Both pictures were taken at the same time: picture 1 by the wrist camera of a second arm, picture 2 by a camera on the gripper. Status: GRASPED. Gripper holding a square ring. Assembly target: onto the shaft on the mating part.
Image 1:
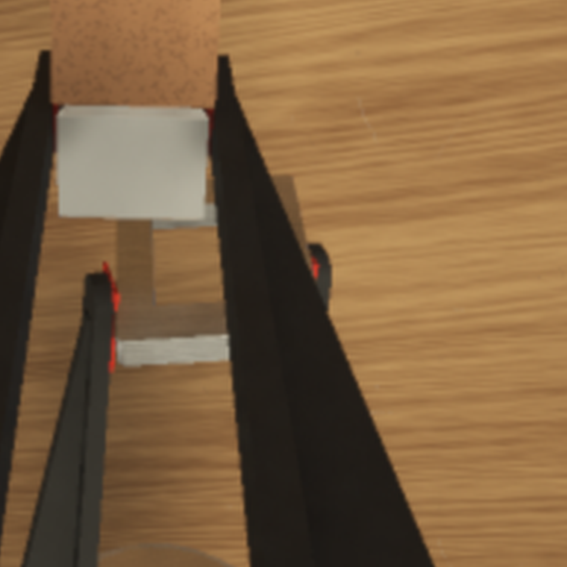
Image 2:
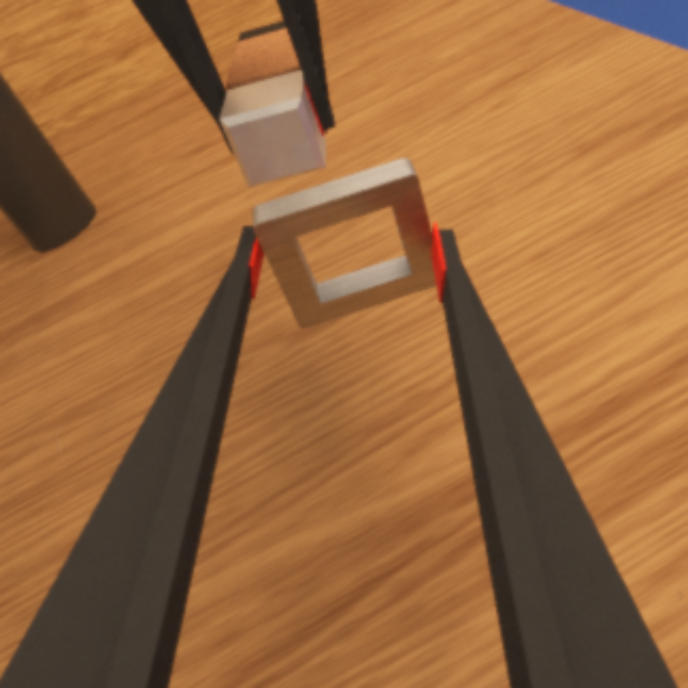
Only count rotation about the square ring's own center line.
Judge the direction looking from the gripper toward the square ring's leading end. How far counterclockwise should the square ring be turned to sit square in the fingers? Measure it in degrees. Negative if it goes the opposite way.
-15.1
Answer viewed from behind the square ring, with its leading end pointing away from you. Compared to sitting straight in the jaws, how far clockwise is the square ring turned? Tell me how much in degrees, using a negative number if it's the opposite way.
-15.1
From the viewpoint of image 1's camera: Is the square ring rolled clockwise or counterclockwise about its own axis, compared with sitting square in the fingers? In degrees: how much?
clockwise, 15.1°
